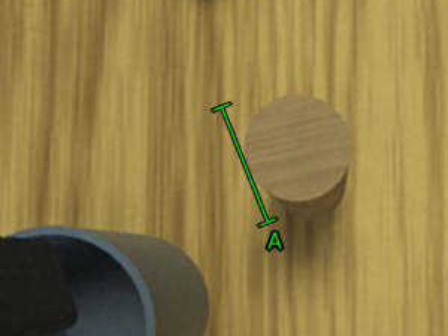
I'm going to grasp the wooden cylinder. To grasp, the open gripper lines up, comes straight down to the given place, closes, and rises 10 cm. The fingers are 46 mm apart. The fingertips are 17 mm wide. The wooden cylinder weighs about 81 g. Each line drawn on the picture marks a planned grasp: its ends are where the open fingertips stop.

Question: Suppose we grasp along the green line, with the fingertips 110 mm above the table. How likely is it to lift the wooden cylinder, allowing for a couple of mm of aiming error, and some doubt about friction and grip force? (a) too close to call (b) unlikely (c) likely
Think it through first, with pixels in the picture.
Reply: Open fingertips: (221, 107) and (267, 222)
Way in: clear.
Between the pads: nothing. They close 5 mm short of it.
Answer: b
